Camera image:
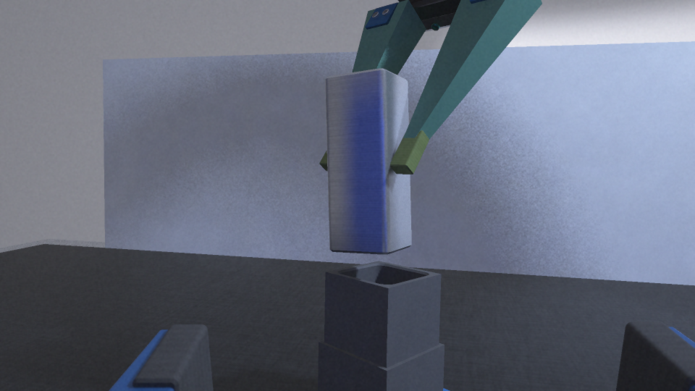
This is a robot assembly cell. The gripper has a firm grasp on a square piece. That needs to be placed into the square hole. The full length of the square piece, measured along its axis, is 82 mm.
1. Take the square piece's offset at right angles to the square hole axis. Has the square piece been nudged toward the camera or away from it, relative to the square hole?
Toward it
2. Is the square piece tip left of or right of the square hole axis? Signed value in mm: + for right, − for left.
-6.0
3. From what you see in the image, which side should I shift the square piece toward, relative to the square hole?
The right
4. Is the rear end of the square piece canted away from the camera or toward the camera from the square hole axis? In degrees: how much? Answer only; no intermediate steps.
away, 3 degrees
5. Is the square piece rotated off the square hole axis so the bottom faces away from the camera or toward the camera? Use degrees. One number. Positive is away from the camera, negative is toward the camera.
-3
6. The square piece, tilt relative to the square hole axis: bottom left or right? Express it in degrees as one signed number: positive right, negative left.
+3
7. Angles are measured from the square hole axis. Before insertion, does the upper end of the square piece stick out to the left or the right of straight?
left
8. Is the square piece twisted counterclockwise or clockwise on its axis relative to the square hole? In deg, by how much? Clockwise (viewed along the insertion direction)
counterclockwise, 16 degrees
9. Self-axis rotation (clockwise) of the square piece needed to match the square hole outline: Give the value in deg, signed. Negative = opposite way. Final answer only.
+16
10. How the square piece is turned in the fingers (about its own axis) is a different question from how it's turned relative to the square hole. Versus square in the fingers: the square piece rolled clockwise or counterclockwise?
counterclockwise
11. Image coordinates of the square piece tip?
[371, 249]
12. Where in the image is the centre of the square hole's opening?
[383, 272]
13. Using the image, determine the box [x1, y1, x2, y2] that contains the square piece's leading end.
[330, 244, 410, 254]
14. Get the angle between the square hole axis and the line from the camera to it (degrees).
77 degrees
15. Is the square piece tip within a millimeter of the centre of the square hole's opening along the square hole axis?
no
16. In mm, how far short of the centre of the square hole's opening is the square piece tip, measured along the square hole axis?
13.1 mm
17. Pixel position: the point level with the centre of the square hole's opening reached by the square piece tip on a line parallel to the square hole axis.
[370, 276]
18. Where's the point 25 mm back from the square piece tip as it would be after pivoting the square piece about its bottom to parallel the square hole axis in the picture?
[372, 197]
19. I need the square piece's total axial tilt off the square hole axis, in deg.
4 degrees
